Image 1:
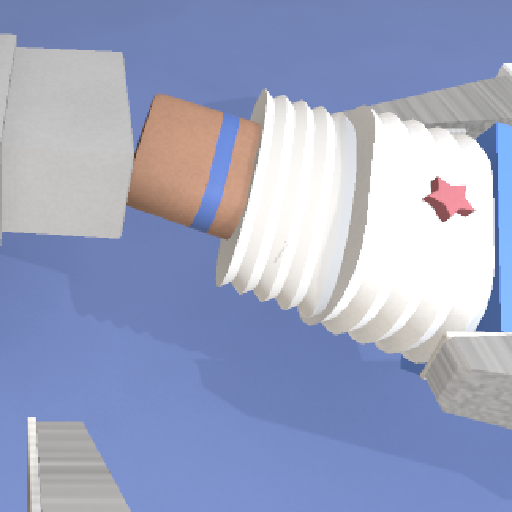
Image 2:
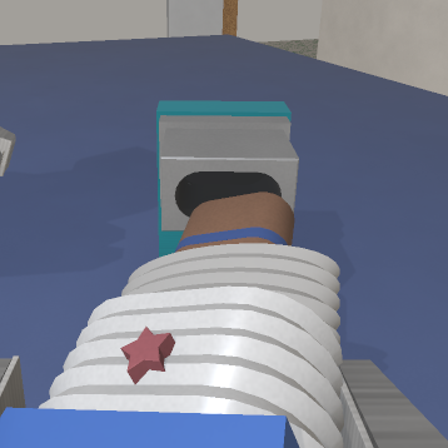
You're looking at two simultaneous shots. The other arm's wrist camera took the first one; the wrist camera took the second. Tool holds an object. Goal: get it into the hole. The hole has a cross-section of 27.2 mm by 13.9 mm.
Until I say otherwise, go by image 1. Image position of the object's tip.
(137, 146)
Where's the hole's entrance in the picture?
(122, 140)
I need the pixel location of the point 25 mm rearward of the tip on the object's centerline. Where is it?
(257, 185)
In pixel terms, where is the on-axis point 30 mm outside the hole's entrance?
(274, 148)
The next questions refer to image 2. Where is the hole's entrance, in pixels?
(228, 196)
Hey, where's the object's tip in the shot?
(241, 217)
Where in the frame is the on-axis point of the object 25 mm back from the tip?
(221, 289)
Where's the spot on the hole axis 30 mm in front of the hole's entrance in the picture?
(237, 265)
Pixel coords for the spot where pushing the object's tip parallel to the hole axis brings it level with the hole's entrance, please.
(240, 210)
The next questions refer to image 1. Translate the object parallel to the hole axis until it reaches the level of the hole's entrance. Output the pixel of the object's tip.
(119, 145)
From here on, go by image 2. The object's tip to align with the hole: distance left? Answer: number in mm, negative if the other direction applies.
2.5
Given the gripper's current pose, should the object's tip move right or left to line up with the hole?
left
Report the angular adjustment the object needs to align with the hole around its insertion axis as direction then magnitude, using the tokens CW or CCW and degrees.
CW 21
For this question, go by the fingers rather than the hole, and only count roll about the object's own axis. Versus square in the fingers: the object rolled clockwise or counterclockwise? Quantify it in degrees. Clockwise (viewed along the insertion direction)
22° counterclockwise
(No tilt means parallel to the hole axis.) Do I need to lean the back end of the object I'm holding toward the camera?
Yes.
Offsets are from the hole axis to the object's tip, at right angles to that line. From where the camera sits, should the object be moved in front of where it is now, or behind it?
in front
